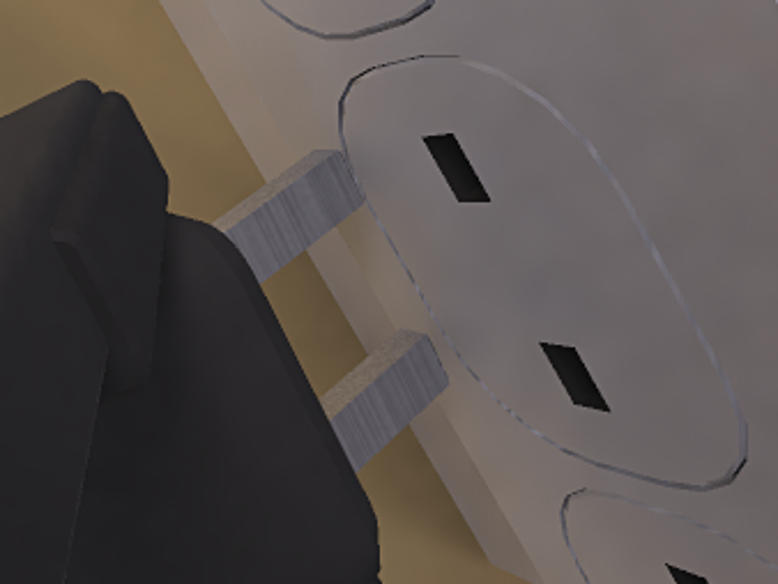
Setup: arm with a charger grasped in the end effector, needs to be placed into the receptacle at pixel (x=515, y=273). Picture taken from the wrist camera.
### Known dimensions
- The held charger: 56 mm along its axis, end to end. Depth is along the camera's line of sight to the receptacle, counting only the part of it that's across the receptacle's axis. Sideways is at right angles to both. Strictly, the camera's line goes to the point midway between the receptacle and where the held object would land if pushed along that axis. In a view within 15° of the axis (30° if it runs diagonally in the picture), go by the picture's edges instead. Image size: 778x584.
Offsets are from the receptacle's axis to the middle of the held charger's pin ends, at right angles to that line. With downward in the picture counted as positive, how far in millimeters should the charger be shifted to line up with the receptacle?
+8.3 mm
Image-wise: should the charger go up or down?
Down
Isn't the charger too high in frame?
Yes
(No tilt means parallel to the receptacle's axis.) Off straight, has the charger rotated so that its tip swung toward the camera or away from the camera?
Away from the camera
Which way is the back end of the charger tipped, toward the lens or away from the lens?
Toward the lens
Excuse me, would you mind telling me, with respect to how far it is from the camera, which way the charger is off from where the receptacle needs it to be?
Too far from the camera
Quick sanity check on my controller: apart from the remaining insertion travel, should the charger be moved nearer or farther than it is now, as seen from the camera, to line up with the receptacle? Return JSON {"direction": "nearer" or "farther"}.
{"direction": "nearer"}
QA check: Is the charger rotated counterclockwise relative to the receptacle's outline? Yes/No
No
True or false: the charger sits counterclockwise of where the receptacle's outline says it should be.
False.
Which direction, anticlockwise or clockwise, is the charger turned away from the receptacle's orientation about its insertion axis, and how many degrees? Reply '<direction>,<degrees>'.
clockwise,7
